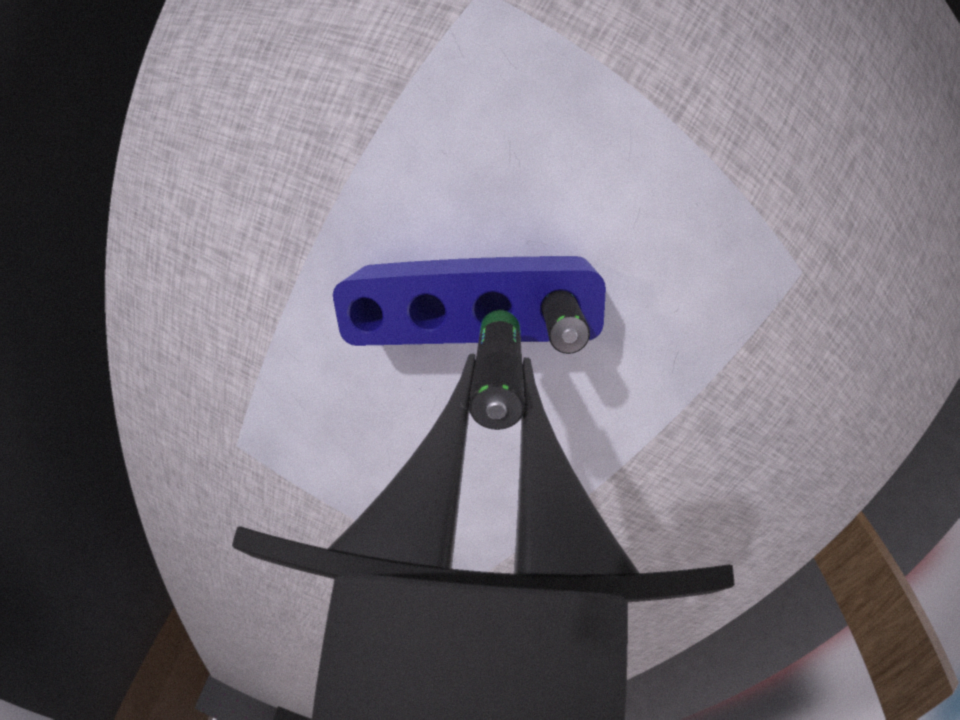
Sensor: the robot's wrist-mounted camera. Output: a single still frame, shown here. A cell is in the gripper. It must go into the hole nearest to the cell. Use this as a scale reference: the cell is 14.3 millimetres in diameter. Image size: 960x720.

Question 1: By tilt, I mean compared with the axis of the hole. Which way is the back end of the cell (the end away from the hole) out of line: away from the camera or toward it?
Away from the camera
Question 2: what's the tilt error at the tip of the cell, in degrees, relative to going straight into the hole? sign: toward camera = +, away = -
+2°
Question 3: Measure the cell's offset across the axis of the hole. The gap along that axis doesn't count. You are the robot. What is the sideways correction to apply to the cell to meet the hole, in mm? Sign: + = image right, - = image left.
-3 mm
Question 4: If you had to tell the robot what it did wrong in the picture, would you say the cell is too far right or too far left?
I'd say it's too far right.
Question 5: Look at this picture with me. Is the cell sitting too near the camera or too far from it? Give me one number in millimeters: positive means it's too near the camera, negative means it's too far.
-1 mm
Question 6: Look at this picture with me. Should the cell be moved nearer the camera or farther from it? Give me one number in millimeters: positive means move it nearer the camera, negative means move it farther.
+1 mm
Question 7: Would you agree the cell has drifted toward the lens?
No
